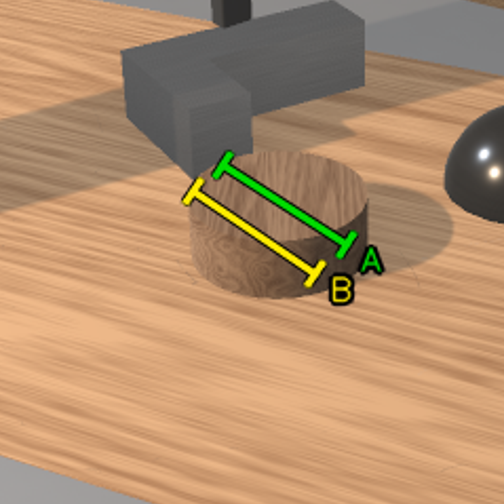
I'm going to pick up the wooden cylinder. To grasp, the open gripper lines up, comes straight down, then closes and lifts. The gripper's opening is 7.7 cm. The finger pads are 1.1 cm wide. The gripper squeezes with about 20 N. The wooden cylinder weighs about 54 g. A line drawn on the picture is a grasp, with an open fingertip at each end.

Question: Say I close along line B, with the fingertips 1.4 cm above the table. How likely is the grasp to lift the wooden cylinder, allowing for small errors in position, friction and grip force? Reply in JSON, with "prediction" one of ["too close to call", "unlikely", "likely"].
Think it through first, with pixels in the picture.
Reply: Open fingertips: [193, 191] and [315, 273]
Way in: clear.
The fingers overlap it by 1.1 cm from their tips.
Width at the pads: 6.5 cm
Once gripped, the pads press on it about 15° from head-on.
Weight: about 54 g
Center of mass: [278, 222], 1.3 cm horizontally from the middle of where it's gripped
The pads can hold that.
Answer: {"prediction": "likely"}
